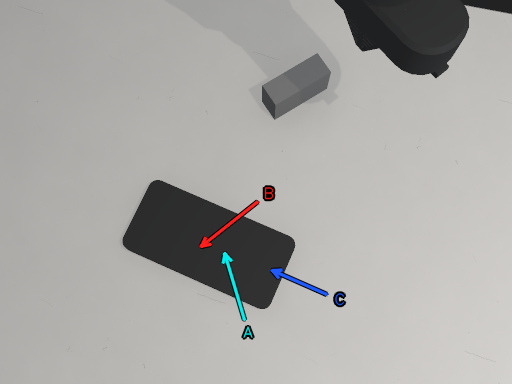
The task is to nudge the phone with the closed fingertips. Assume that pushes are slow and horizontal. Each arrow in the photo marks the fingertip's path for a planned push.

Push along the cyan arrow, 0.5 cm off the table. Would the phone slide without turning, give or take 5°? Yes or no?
No
